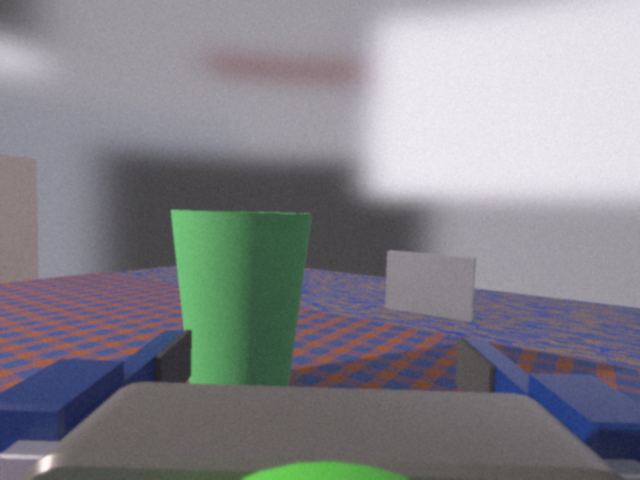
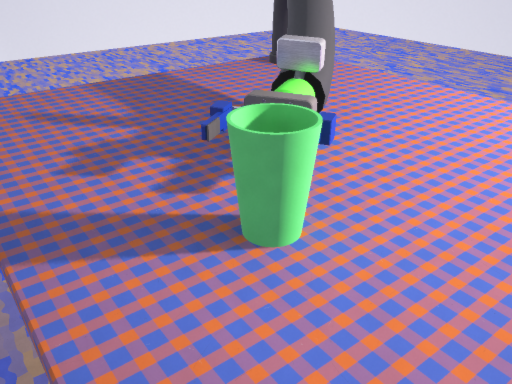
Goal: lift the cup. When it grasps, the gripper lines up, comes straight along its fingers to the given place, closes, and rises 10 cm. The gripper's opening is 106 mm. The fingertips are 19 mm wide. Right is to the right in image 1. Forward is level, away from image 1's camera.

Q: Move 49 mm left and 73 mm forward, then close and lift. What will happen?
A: It's held firmly, and lifts cleanly.

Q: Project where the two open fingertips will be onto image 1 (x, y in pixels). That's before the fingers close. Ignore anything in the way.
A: (146, 307) and (330, 313)

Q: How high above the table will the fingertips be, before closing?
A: 55 mm

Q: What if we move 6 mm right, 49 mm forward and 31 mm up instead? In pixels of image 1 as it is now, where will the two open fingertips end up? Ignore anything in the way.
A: (234, 260) and (440, 266)

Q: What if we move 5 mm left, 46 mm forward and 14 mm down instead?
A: (210, 348) and (416, 354)

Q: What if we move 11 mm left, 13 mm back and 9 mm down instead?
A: (152, 386) and (438, 395)

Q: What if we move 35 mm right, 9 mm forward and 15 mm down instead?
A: (279, 381) and (529, 389)
